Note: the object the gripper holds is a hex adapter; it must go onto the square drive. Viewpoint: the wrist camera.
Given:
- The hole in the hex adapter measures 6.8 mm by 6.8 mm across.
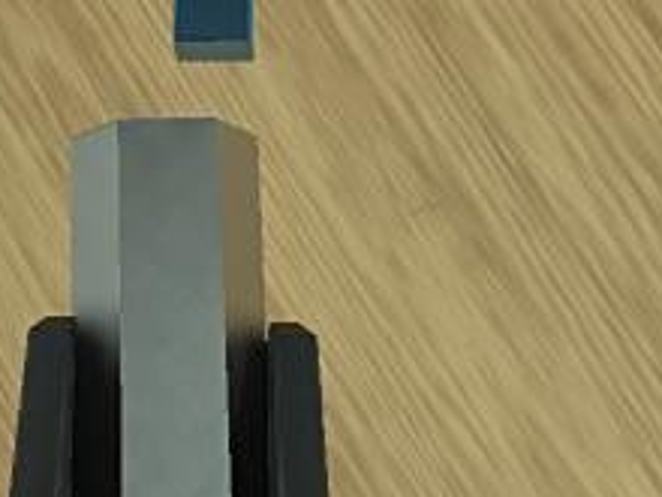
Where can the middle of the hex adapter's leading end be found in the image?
[164, 134]
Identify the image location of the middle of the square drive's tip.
[214, 52]
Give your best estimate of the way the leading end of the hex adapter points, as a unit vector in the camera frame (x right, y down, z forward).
[-0.02, -0.95, 0.32]
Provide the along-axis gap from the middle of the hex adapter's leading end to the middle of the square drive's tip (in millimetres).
7
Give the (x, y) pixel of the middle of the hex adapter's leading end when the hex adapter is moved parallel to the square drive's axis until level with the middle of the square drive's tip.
[165, 51]
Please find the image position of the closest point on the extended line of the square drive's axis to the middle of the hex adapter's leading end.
[213, 135]
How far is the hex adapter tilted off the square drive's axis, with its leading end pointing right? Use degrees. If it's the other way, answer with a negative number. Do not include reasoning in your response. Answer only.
-2
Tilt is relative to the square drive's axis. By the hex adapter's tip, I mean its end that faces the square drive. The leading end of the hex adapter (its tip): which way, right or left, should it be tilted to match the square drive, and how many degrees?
Right, 2°
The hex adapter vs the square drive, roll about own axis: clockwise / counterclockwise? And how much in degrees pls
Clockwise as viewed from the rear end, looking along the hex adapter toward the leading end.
8 degrees clockwise
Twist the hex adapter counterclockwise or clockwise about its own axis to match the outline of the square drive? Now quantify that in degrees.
8 degrees counterclockwise
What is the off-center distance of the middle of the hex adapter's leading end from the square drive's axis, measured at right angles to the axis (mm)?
4
